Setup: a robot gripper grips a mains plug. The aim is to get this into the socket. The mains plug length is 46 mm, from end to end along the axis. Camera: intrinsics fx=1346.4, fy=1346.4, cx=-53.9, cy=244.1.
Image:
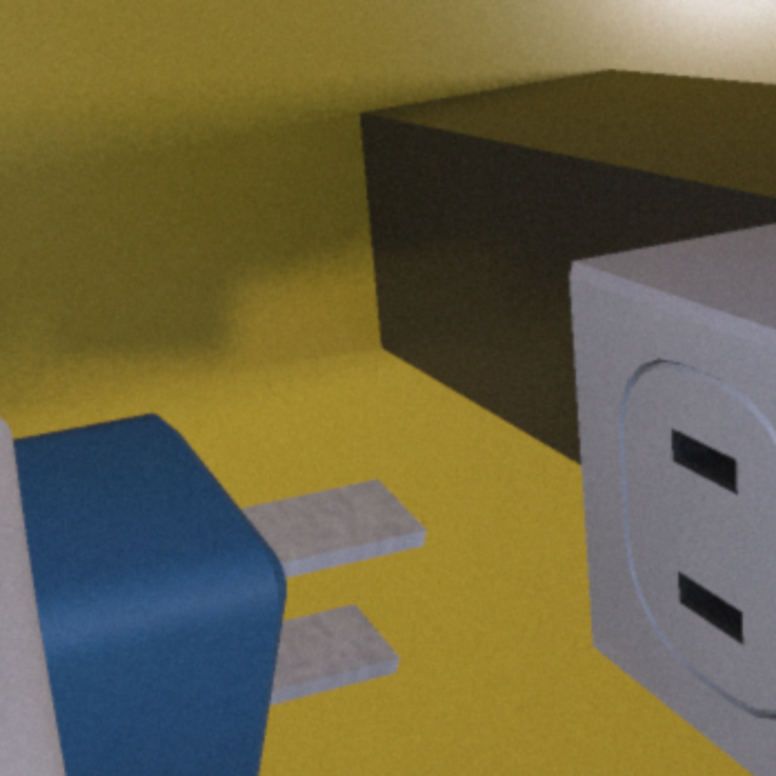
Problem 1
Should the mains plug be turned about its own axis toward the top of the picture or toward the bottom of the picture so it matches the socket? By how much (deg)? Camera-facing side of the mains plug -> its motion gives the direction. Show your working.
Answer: Across its tip, its midline runs from (368, 549) to (414, 602)
Matched to the socket, that would run from (367, 560) to (415, 591)
So it's rolled about 18° toward the bottom of the picture
=> Up, 18 degrees
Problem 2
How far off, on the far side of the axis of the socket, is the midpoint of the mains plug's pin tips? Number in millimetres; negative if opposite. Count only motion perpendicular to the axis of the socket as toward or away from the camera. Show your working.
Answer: Tip at (390, 575), socket at (706, 534)
Gap along the axis ≈ 26.5 mm
Pushed straight in, it lands at (707, 510)
Its miss has a component of 9.6 px to the near side
Scale that way ≈ 7.25 px/mm
Offset = 9.6 / 7.25 = 1.3 mm
=> -1.3
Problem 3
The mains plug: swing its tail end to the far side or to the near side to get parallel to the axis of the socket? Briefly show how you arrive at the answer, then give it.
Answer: If it were straight, the mains plug would be seen about 70° from end-on
It's seen about 60° from end-on
Its tail end leans 70 - 60 = 10° to the near side, so its tip points to the far side
=> Far side
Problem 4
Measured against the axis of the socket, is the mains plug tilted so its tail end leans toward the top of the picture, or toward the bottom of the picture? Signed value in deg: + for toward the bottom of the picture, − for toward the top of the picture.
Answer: +2
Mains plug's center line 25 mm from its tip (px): (93, 646)
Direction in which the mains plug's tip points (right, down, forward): [0.95, -0.14, 0.27]
